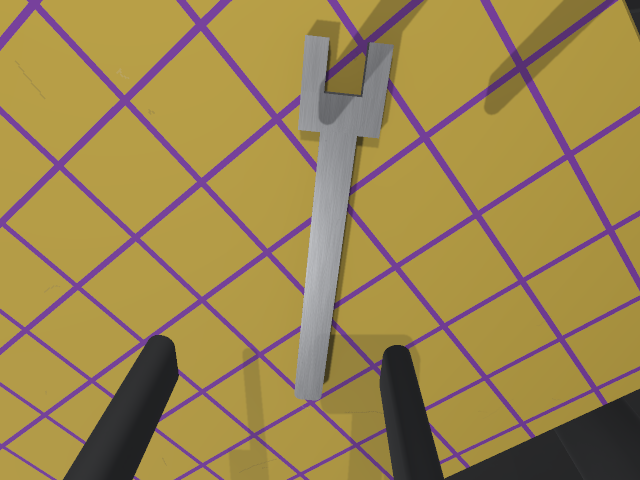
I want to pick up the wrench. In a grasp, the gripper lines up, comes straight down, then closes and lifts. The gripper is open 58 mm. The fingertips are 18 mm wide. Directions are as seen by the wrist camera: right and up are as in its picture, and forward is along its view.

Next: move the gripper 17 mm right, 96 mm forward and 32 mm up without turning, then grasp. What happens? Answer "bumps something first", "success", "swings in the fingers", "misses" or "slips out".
success

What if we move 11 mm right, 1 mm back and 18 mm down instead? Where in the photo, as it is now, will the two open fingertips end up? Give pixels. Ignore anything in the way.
(214, 422) and (418, 431)

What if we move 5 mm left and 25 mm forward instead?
(187, 338) and (354, 345)
